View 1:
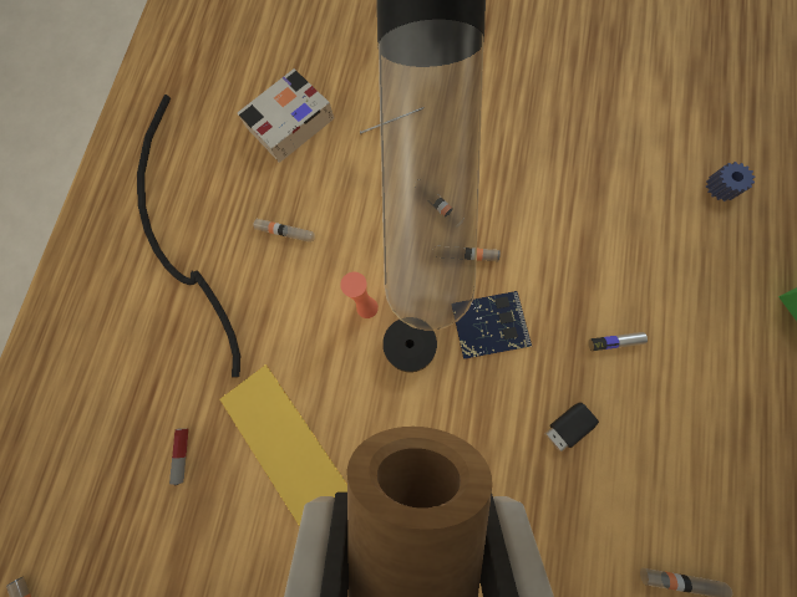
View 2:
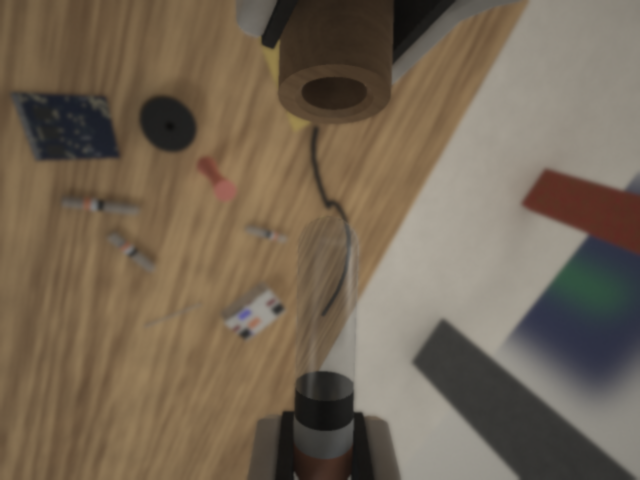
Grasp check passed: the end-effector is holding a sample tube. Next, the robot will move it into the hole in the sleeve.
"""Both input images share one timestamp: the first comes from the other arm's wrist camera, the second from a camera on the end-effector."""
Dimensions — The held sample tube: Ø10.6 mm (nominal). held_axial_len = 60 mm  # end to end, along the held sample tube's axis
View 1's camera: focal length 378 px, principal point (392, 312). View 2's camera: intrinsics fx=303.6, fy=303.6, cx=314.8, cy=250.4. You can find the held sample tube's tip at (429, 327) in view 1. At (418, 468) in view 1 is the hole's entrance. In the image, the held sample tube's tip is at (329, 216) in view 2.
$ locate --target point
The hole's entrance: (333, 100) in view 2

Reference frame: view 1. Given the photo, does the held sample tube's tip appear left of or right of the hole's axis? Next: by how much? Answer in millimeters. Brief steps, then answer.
Tip at (429, 327), hole at (418, 468)
Gap along the axis ≈ 20.5 mm
Pushed straight in, it lands at (421, 468)
Its miss has a component of 2.3 px right
Scale that way ≈ 7.34 px/mm
Offset = 2.3 / 7.34 = 0.3 mm
Final answer: 0.3 mm right
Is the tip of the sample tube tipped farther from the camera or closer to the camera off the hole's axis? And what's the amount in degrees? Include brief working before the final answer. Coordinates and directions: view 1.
If it were straight, the sample tube would be seen about 70° from end-on
It's seen about 74° from end-on
Its tail end leans 74 - 70 = 4° farther from the camera, so its tip points closer to the camera
Final answer: 4° closer
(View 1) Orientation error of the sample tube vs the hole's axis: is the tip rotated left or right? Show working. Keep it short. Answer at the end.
Tip at (429, 327)
30 mm back along its center line: (430, 44)
If it were straight, that would be at (446, 36)
The difference has a component of 15.7 px left
At about 10.14 px/mm, that's 15.7 / 10.14 = 1.5 mm
Its tail end leans asin(1.5 / 30) = 3° that way, so its tip points right
Final answer: Right
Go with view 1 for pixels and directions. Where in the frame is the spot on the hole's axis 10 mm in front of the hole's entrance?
(422, 404)
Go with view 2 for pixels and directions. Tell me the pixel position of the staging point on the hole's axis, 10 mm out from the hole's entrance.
(332, 156)
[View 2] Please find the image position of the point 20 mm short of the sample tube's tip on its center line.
(326, 330)
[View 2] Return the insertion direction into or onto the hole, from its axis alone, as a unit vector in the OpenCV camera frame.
[0.03, -1.00, 0.02]
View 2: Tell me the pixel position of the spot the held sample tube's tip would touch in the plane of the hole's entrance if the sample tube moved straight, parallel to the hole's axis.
(332, 99)
